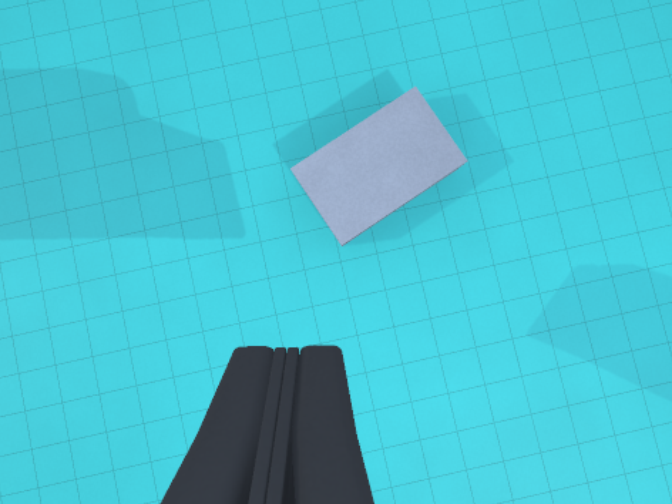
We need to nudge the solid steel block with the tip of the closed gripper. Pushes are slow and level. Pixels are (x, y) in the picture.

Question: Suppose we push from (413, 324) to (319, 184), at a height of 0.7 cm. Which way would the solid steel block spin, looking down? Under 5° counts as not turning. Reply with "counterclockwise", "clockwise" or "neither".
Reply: clockwise
